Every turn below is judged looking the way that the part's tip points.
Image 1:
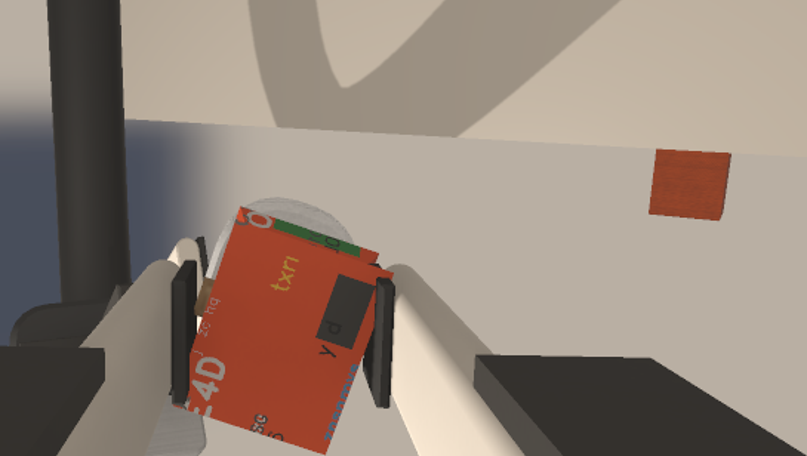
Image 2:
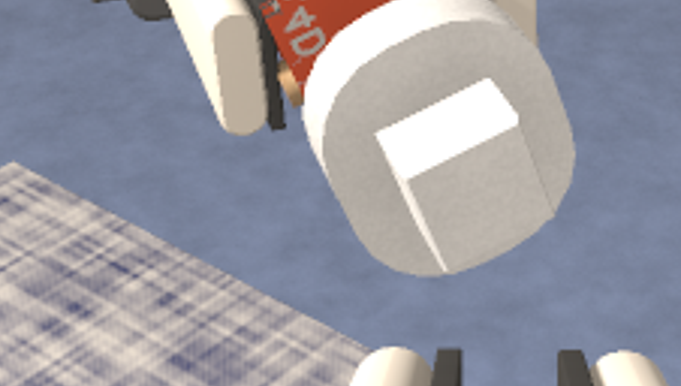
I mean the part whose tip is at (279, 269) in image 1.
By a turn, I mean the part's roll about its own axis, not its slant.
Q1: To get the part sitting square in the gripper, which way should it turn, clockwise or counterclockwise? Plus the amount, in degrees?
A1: counterclockwise, 18°
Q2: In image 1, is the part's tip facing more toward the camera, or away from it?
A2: away
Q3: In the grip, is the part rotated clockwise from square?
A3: yes
